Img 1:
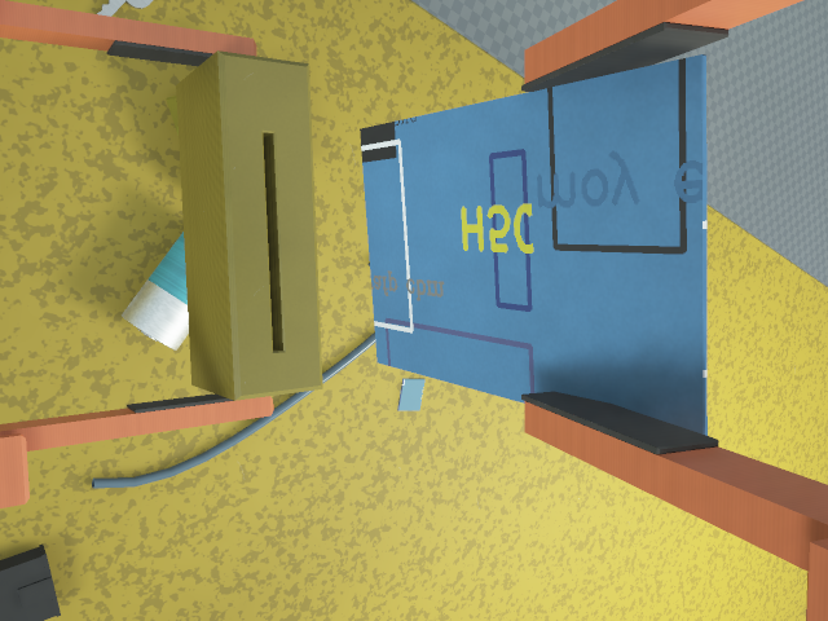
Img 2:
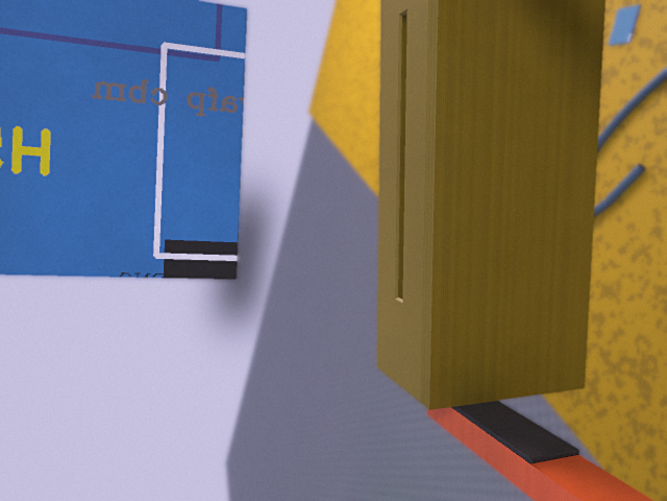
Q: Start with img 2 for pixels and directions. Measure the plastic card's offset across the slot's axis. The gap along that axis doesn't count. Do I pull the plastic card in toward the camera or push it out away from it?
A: Pull it in toward the camera, 11.1 mm.
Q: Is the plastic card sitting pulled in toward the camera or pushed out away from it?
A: Pushed out away from the camera, 11.1 mm.
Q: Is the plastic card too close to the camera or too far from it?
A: Too far
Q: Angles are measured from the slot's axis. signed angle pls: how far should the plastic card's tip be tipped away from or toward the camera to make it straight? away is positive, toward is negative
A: +2°
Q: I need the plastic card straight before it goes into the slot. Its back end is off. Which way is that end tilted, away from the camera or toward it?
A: Away from the camera.
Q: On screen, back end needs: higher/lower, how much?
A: Lower, 4°
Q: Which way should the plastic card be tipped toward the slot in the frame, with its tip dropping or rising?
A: rising
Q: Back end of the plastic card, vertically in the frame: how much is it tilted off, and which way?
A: 4°, up
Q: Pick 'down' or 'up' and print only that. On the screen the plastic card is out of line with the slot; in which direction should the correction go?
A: down
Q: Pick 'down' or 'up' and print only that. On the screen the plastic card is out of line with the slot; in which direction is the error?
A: up
